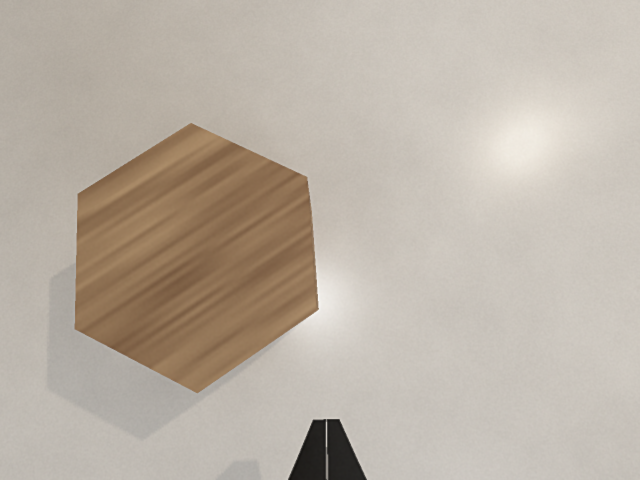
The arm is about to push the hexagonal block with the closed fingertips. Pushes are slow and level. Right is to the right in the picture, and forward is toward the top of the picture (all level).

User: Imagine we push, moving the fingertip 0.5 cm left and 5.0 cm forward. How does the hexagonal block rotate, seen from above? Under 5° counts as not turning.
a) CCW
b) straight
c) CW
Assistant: a
